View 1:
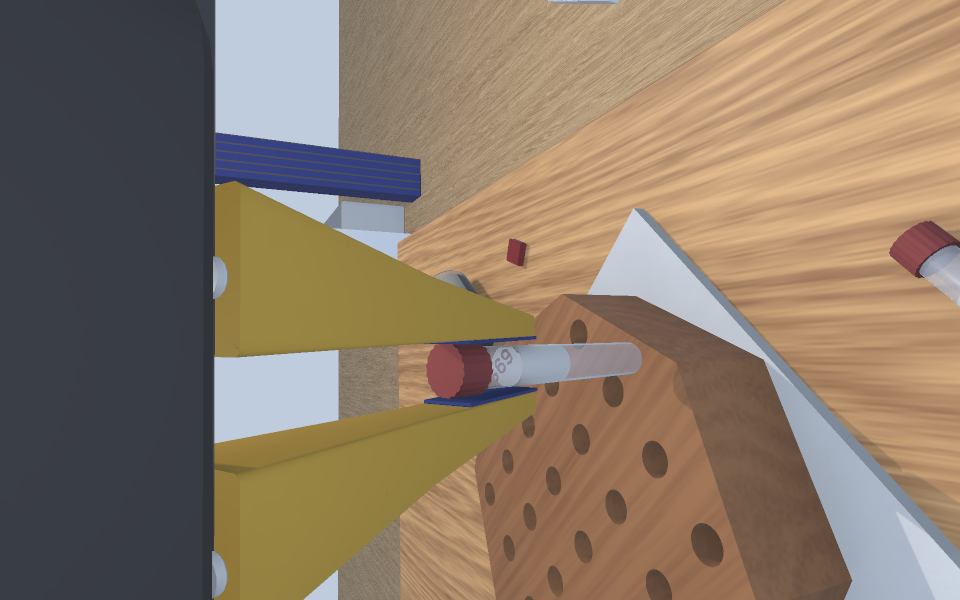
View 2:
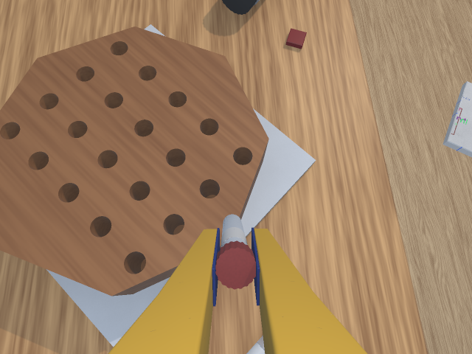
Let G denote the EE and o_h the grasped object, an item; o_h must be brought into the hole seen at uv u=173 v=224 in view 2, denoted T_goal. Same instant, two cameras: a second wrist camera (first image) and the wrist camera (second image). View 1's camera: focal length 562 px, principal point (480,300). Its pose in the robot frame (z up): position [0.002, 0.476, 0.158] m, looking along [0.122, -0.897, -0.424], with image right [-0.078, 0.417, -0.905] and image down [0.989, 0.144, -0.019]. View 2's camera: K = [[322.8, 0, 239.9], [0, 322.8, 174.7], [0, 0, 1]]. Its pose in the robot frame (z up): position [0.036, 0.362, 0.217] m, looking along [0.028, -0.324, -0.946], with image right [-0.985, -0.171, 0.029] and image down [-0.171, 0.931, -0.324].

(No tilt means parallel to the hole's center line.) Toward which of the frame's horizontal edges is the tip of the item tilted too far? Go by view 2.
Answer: Toward the top edge

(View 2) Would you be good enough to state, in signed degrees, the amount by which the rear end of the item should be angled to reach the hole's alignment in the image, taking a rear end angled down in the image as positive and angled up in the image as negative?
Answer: -20°

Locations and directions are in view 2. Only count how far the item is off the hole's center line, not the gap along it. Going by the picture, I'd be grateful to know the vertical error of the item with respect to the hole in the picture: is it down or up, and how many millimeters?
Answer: Down, 1.5 mm

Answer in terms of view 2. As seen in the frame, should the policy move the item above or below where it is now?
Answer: Above

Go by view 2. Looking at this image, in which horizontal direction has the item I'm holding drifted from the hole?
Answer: To the right.

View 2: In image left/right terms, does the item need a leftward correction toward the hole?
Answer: Yes

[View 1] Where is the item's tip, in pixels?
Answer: (629,358)

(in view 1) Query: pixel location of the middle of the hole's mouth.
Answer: (654,459)

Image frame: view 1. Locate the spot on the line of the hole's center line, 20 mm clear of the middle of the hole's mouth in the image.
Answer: (608,465)

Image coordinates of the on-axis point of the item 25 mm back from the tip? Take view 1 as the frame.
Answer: (587,360)

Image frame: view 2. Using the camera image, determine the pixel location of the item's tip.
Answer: (232,223)

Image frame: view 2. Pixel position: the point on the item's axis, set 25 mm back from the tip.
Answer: (233,231)

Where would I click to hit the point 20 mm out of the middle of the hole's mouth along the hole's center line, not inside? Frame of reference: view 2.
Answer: (167,217)

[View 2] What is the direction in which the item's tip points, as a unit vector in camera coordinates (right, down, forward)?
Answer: [-0.04, -0.02, 1.00]

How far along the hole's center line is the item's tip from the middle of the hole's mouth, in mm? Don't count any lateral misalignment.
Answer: 12.4 mm

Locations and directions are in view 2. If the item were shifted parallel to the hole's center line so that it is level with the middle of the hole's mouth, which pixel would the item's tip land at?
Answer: (232,226)

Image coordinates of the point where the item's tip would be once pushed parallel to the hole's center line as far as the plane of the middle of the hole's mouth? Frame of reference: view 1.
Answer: (657,357)

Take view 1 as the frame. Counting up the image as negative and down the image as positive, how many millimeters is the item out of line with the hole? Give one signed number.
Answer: -34.9 mm

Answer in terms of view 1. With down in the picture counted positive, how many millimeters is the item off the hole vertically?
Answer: -34.9 mm
